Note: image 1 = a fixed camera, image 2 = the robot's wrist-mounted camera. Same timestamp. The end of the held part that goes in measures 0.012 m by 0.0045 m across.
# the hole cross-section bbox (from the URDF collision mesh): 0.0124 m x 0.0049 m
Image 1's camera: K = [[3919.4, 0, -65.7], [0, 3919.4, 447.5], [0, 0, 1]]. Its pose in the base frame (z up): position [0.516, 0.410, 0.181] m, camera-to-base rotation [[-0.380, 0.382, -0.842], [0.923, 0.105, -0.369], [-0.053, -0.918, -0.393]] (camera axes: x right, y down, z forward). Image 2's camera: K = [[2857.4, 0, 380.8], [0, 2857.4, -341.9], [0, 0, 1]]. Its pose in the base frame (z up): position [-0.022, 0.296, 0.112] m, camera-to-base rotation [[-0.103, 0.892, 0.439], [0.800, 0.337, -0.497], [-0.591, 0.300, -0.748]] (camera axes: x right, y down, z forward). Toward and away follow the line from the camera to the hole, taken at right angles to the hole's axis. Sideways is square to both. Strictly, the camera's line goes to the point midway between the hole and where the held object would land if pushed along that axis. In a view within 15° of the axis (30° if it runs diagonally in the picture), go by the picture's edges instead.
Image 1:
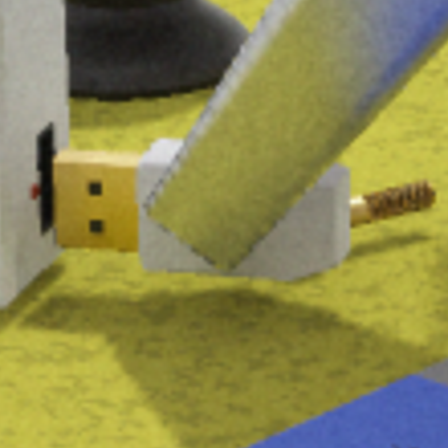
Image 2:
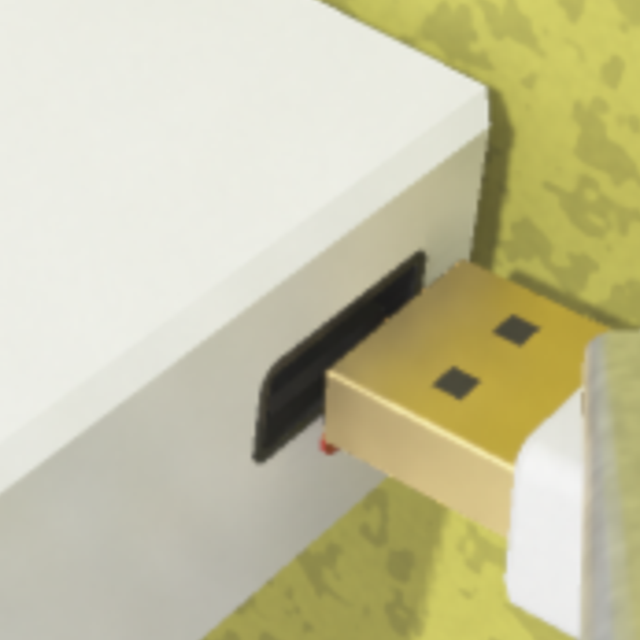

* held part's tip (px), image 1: (58, 198)
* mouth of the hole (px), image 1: (47, 178)
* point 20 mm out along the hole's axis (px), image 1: (194, 191)
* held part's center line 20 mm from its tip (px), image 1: (208, 208)
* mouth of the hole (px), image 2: (341, 354)
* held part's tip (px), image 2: (392, 345)
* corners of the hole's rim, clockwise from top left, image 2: (270, 376), (417, 260), (407, 334), (261, 453)
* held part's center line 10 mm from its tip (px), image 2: (555, 428)
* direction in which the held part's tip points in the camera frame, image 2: [-0.81, -0.29, 0.52]
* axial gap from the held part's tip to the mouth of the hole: 1 mm
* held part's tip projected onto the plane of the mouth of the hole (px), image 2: (370, 332)
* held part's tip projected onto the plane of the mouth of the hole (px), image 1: (48, 197)
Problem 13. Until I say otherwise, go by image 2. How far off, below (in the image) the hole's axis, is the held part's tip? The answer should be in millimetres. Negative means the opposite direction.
-2
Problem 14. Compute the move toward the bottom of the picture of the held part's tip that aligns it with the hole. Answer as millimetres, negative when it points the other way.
2
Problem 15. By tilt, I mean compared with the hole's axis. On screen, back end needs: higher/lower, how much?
Lower, 3°
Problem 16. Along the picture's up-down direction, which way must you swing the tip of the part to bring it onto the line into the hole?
Upward
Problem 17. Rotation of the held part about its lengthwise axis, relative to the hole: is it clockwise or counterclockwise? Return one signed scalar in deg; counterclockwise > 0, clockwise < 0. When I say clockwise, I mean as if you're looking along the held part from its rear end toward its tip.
1
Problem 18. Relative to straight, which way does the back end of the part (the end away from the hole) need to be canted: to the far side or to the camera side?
Far side
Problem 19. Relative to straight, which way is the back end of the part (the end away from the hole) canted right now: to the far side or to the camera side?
Camera side
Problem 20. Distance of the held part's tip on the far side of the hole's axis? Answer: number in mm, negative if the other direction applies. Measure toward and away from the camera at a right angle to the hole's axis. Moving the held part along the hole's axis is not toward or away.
2
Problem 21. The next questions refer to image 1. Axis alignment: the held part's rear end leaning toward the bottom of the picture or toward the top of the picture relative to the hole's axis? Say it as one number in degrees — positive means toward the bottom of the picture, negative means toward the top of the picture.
-1
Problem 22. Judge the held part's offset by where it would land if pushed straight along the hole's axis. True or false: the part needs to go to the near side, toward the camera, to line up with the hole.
True
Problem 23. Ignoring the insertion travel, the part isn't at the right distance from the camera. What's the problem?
It's too far from the camera.
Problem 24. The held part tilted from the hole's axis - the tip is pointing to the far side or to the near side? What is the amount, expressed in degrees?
3° to the near side
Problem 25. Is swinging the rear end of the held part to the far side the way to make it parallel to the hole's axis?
no
